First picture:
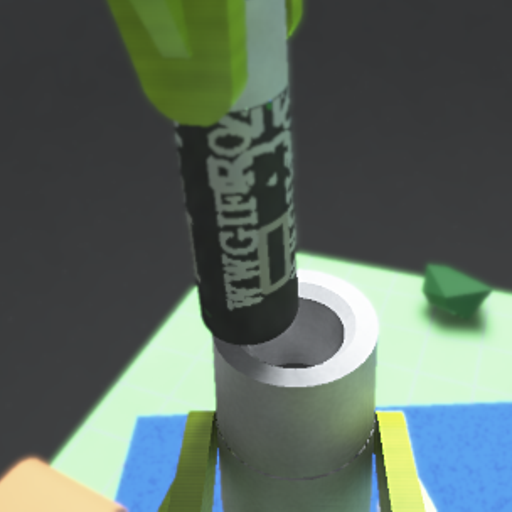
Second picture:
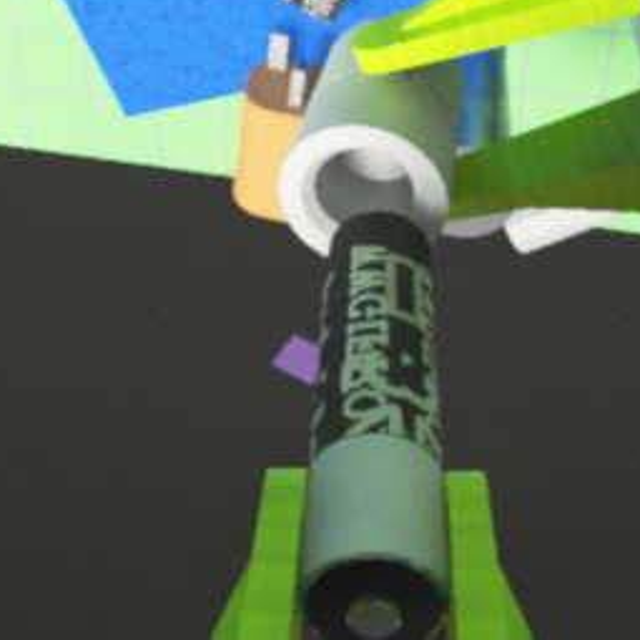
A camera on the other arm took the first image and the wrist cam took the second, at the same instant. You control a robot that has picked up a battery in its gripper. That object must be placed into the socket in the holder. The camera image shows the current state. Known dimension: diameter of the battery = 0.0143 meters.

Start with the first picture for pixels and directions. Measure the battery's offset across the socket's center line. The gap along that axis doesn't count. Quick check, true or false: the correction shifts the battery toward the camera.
False
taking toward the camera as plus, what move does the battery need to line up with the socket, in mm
-1 mm
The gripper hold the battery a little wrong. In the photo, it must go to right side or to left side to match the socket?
Right side
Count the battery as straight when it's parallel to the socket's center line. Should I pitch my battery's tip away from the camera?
No.
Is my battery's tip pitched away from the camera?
Yes.
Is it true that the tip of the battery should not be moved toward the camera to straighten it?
No
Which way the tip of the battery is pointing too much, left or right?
It points too much to the right.
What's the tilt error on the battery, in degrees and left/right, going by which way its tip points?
2° right
